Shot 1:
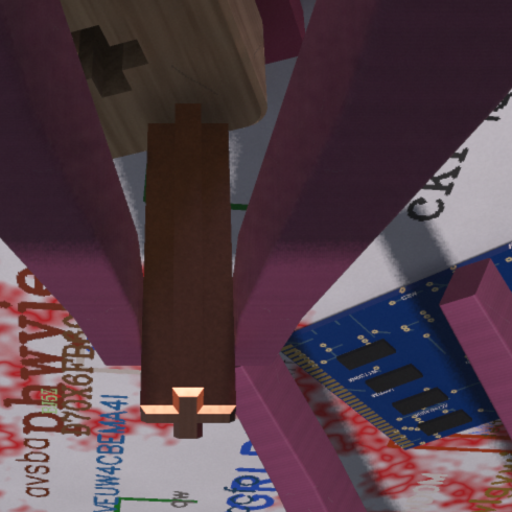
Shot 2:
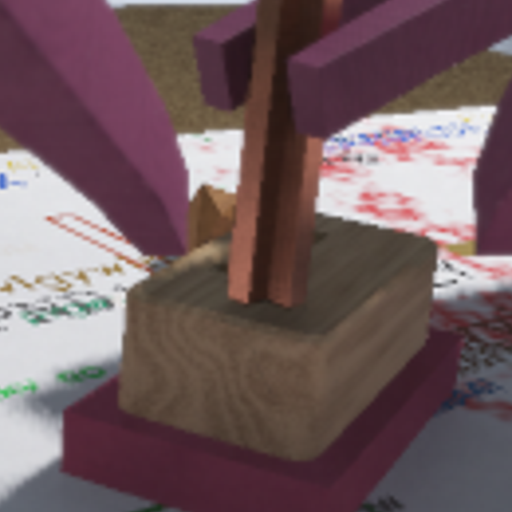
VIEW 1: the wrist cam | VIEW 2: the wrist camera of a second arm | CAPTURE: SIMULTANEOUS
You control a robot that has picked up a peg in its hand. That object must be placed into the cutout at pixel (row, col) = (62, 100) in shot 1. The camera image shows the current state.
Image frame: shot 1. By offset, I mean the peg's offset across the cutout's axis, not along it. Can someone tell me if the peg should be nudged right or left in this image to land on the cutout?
It should be nudged left.
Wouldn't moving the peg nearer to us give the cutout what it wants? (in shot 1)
Yes
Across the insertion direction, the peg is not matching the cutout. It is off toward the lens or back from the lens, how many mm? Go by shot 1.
Back from the lens, 10.7 mm.
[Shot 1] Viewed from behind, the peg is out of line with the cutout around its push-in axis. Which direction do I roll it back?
Counterclockwise
